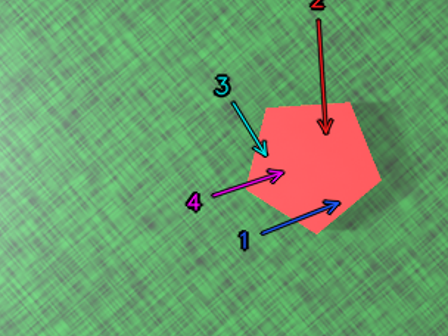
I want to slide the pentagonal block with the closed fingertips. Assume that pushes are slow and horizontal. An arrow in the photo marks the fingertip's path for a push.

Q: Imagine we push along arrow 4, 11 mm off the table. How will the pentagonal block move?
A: It slides along with almost no turn.
